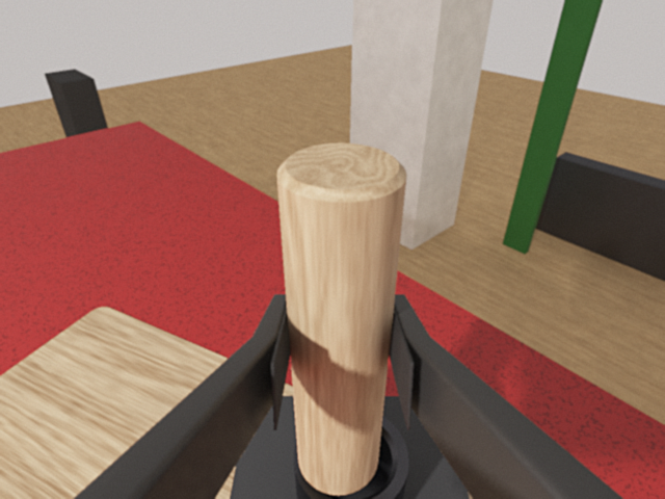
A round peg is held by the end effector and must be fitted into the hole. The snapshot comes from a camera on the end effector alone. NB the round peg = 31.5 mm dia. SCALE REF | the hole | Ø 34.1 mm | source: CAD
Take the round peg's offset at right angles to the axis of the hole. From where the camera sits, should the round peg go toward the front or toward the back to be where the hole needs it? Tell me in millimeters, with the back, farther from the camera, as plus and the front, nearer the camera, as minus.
+3.2 mm

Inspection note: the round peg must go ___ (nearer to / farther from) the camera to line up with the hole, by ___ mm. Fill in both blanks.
Farther from, 3.2 mm

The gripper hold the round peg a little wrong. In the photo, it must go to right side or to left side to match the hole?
Right side
